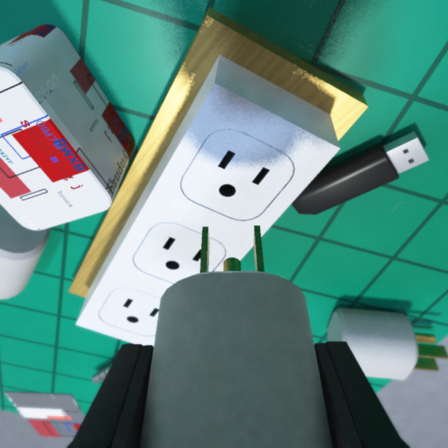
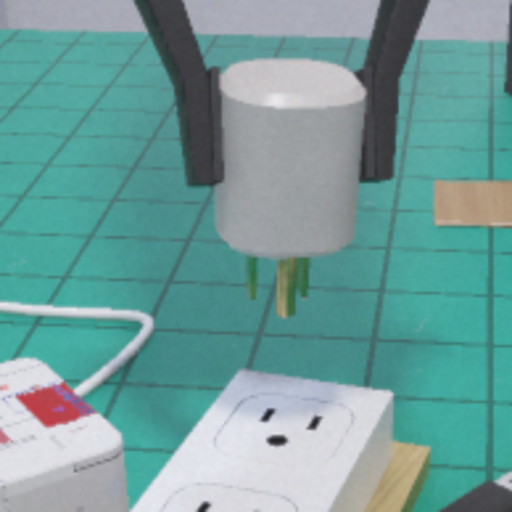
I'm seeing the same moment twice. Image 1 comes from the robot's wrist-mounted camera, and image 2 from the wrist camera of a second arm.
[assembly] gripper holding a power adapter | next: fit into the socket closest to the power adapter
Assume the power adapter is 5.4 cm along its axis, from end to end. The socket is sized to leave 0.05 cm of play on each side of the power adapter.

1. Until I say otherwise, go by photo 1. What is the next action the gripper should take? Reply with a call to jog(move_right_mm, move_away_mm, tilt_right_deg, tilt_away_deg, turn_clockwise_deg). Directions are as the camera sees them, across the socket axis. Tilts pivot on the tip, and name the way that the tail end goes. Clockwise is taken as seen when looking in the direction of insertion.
jog(0.1, 3.6, -4, -1, 30)
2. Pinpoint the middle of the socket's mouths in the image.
(235, 178)
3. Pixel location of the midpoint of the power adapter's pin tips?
(231, 247)
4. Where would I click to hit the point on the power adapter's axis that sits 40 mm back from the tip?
(235, 414)
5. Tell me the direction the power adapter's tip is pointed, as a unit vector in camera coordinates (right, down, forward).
[0.00, -0.63, 0.78]
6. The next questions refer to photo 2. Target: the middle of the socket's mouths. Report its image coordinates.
(284, 429)
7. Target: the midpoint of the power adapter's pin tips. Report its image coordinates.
(280, 303)
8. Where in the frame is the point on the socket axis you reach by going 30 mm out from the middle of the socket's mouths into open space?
(283, 320)
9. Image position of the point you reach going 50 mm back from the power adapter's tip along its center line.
(291, 96)
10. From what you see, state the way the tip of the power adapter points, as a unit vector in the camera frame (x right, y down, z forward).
[-0.06, 0.83, 0.56]
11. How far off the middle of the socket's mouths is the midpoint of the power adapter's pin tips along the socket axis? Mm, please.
32.9 mm
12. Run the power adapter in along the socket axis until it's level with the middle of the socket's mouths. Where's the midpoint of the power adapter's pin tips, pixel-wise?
(282, 421)
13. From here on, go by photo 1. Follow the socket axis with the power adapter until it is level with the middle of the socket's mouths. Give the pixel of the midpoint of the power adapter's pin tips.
(236, 170)
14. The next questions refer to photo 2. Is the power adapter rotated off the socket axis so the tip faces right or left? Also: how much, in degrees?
Left, 4°
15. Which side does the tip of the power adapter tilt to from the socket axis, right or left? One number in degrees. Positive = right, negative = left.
-4
